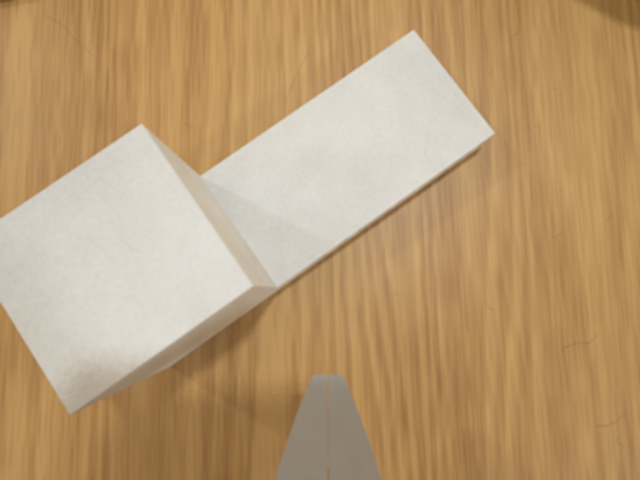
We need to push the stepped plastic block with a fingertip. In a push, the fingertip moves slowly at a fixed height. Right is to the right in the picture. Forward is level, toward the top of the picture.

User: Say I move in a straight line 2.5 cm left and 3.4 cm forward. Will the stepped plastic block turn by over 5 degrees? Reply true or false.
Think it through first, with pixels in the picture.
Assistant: The push goes from [328, 400] to [223, 254].
In the picture, it goes mostly up.
The center of mass is at [220, 234]. Projected to the push's height, it's at [208, 227].
The push's line passes through the center of mass.
Pushing up, through the center of mass, slides it with almost no turn.
Answer: false

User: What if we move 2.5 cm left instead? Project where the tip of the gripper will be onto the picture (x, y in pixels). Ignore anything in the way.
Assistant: [221, 399]

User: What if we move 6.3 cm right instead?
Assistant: [597, 401]
